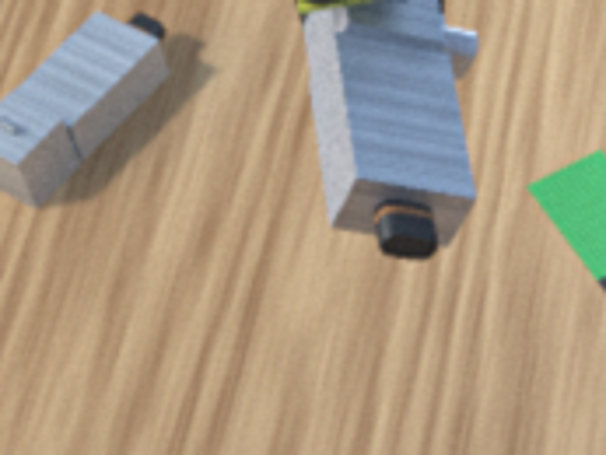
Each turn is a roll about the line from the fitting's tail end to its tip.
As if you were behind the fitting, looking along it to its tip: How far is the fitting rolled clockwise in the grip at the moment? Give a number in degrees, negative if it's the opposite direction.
-31
